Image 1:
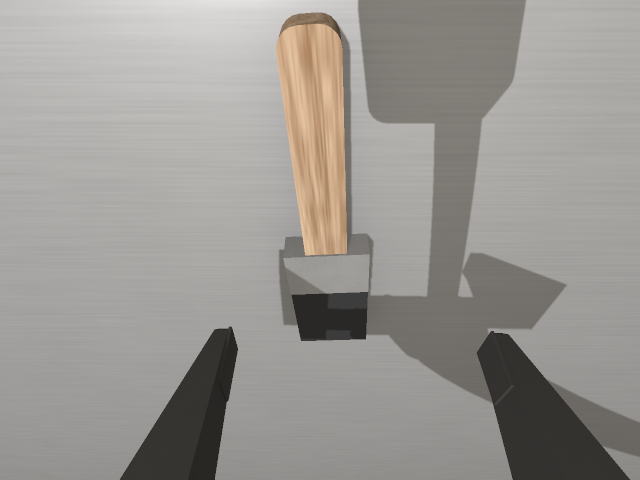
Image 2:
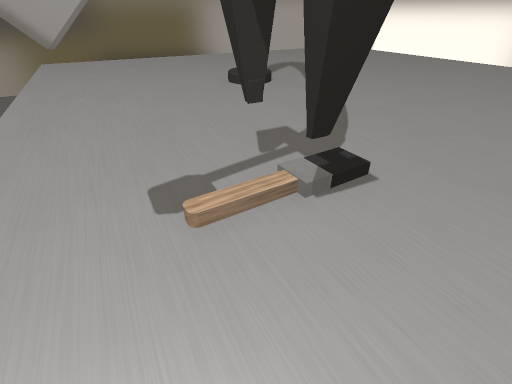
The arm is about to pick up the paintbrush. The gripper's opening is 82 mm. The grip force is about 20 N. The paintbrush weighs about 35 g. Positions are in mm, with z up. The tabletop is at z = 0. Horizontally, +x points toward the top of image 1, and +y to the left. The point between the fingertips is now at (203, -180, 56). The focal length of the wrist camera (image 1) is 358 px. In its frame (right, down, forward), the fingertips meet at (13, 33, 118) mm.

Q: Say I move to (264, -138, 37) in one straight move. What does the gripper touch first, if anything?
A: Nothing

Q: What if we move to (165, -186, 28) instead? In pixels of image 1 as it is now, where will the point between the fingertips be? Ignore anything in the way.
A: (361, 328)

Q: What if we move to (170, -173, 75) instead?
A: (334, 437)

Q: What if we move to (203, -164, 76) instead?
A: (308, 403)

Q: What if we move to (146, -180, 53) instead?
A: (349, 400)
